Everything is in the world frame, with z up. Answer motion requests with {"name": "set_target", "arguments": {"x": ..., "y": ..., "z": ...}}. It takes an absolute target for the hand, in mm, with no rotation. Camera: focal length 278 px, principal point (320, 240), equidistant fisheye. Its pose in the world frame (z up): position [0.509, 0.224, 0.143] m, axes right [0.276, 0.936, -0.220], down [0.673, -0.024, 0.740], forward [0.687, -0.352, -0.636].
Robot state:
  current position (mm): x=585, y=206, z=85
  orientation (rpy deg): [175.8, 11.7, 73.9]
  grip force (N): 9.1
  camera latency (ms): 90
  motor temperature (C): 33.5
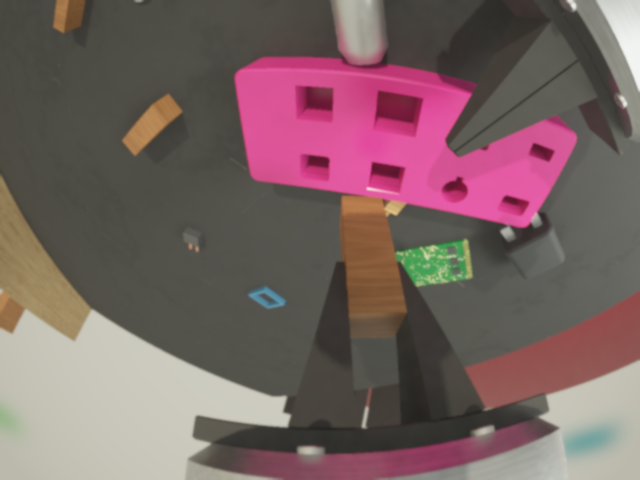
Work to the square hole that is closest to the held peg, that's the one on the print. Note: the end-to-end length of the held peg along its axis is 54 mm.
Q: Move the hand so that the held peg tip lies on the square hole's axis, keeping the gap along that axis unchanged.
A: {"name": "set_target", "arguments": {"x": 589, "y": 215, "z": 85}}
